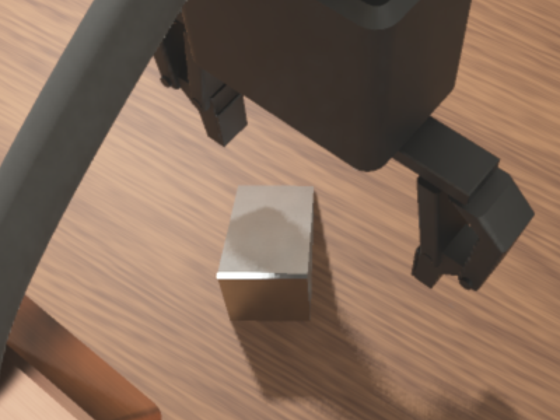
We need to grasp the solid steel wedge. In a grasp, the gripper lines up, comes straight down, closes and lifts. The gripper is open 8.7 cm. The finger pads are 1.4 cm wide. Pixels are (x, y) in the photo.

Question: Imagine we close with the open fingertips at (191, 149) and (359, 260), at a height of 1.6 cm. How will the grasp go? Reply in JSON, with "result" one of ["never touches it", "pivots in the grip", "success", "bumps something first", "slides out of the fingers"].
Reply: {"result": "slides out of the fingers"}
